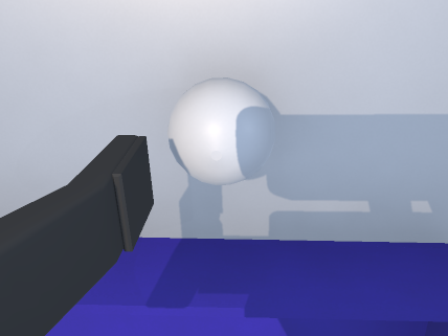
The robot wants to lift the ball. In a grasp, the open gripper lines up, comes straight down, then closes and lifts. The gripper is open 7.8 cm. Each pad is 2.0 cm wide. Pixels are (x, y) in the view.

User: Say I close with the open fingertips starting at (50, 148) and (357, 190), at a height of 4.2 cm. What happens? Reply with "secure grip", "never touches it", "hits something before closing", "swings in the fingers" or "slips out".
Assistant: never touches it
